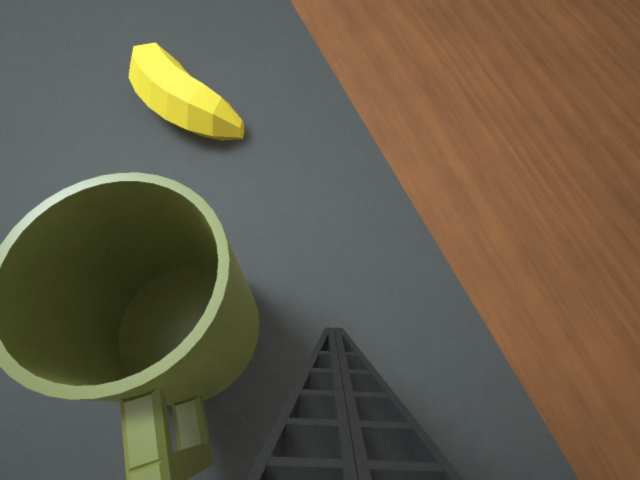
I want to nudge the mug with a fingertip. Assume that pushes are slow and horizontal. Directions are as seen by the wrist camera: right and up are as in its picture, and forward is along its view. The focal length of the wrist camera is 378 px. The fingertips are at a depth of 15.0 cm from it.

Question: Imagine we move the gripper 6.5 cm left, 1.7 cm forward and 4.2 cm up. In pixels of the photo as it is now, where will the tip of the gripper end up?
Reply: (185, 230)

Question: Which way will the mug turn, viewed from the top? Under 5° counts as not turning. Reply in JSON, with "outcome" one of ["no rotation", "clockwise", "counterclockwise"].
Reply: {"outcome": "counterclockwise"}

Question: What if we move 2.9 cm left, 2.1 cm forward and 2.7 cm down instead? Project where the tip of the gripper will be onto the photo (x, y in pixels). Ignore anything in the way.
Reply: (268, 383)

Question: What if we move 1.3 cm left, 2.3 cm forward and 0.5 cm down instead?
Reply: (302, 333)

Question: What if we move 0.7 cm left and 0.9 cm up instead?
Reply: (316, 312)

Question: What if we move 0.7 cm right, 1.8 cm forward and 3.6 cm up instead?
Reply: (348, 243)

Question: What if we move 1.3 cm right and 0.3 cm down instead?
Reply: (366, 343)

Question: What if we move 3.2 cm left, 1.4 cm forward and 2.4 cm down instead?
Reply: (258, 380)
